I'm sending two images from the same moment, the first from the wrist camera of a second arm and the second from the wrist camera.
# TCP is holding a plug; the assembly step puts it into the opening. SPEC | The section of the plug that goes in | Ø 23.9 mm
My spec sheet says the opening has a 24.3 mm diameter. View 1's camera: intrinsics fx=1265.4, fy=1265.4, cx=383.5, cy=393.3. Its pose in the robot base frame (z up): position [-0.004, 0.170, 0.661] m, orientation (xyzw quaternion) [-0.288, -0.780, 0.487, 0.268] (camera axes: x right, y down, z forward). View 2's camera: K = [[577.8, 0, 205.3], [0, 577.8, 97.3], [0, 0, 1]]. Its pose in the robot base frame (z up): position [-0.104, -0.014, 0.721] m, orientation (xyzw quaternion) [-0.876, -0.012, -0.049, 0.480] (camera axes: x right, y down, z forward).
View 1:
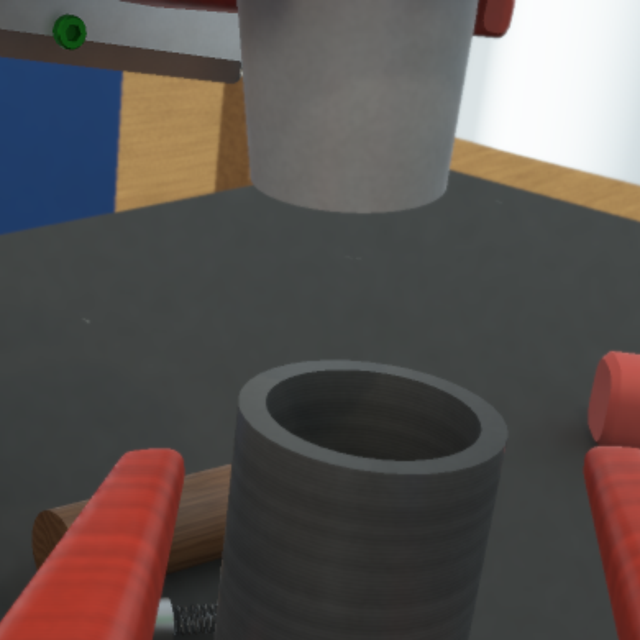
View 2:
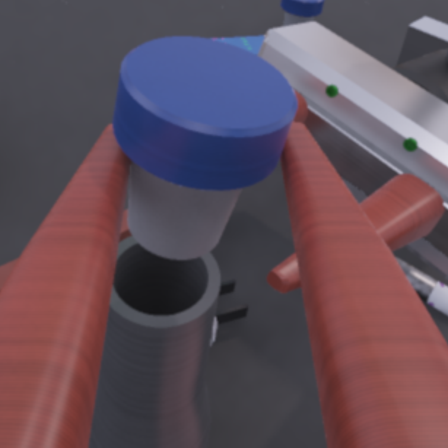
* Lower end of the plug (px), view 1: (348, 179)
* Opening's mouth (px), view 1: (374, 411)
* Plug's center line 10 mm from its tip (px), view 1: (353, 86)
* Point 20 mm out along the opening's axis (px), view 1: (399, 240)
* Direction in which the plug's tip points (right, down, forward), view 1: [-0.06, 0.89, 0.46]
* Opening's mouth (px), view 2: (160, 274)
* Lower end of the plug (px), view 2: (174, 222)
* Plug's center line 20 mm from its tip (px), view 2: (192, 151)
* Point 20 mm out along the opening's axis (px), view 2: (165, 216)
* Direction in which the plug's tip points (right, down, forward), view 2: [-0.21, 0.83, 0.52]
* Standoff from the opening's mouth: 24.9 mm
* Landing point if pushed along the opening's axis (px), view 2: (167, 296)
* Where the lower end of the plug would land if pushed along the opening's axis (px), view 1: (321, 393)
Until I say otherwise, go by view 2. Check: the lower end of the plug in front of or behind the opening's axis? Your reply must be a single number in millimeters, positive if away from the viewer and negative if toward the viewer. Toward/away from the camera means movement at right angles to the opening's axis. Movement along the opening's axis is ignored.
-6.5
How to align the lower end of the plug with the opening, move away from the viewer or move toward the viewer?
Away
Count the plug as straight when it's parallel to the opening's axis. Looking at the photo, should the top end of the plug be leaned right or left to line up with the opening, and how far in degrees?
Left, 7°
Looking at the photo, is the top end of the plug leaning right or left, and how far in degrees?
Right, 7°
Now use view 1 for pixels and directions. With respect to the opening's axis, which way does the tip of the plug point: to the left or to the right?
Right
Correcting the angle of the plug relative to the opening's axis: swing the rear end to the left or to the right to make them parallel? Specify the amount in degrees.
4° right
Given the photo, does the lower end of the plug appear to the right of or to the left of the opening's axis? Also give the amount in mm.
6.2 mm left
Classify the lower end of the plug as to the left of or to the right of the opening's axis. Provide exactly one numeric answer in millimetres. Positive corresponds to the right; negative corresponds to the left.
-6.2
